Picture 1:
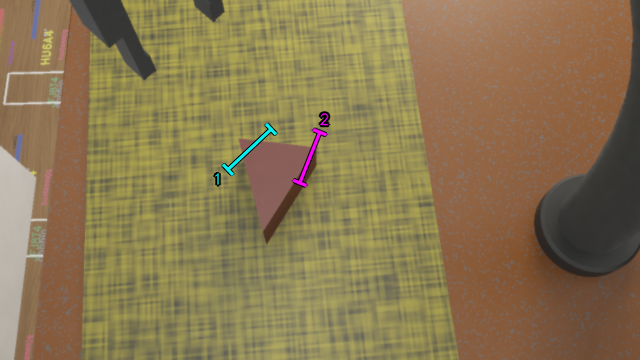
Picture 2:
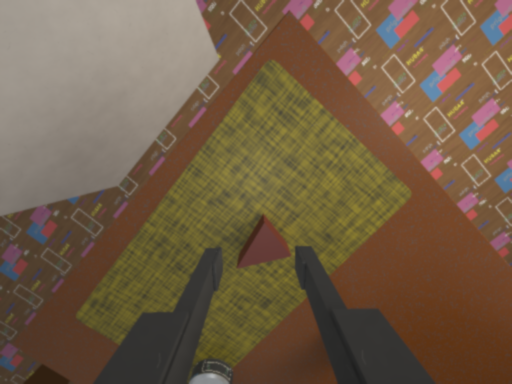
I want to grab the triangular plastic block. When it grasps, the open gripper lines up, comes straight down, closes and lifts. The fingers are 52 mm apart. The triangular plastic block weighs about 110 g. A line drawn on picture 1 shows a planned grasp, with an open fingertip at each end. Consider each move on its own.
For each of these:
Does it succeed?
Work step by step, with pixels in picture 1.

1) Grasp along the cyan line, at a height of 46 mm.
Open fingertips: (227, 169) and (271, 129)
Way in: clear.
Between the pads: nothing. They close 3 mm short of it.
Answer: No.

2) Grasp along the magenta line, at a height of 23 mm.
Open fingertips: (299, 182) and (319, 132)
Way in: a finger hits the triangular plastic block at (297, 176).
Answer: No.
